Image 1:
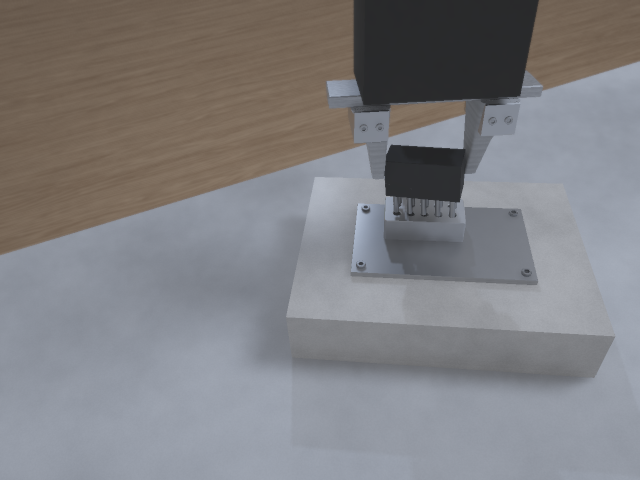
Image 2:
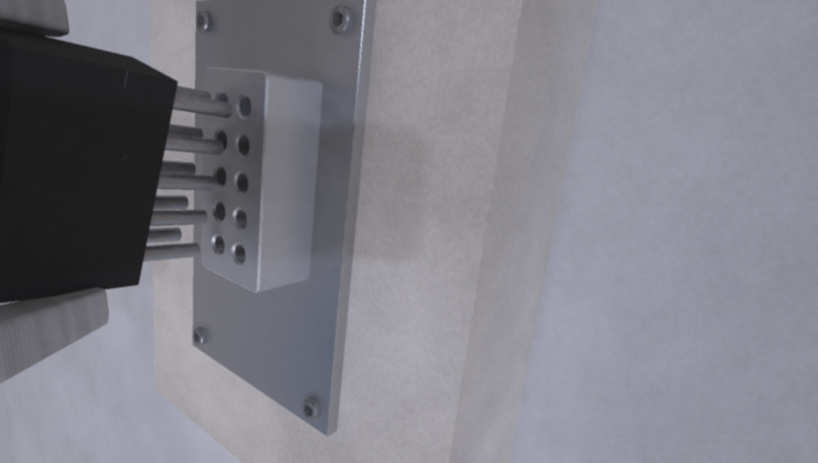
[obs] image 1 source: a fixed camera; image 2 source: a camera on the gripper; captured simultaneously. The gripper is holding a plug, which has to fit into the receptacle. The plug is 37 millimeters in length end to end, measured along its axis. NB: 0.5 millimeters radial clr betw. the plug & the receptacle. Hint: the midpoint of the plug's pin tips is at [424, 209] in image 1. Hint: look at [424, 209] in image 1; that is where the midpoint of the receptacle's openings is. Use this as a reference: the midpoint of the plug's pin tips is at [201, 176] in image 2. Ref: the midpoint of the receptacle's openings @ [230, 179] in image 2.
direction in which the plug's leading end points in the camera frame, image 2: [0.58, -0.05, 0.81]
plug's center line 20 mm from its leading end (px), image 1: [424, 181]
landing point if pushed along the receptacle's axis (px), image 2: [218, 175]
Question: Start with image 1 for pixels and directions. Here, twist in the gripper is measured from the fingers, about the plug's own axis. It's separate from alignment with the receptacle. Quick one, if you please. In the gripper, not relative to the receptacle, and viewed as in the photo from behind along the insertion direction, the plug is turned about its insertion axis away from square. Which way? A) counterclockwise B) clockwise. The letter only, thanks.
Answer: B
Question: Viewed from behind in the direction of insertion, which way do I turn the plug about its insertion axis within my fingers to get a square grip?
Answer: Anticlockwise
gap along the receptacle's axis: 4.0 mm
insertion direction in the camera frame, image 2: [0.60, -0.12, 0.79]
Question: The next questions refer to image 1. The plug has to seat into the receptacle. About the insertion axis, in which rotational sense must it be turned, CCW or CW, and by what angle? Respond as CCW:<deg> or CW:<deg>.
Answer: CCW:11.9
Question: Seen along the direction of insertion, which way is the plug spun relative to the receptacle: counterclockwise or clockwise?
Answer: It's spun clockwise.
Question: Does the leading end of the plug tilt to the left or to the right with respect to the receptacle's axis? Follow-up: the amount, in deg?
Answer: 4.8° right
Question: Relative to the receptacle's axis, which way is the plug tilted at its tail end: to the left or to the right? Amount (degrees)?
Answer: 4.8° left
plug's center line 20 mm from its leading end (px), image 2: [101, 171]
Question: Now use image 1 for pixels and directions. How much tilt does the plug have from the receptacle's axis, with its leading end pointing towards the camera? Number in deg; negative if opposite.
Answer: 0.4
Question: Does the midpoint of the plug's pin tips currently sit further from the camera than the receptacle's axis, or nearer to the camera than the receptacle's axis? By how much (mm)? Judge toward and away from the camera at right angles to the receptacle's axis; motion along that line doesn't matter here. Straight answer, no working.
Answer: 4.6 mm nearer
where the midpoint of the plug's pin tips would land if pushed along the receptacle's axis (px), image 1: [424, 214]
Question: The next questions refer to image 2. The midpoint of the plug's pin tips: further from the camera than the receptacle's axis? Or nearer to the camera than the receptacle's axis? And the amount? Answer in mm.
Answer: 4.5 mm further
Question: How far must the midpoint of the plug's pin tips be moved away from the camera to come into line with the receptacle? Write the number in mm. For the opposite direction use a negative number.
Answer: -4.5
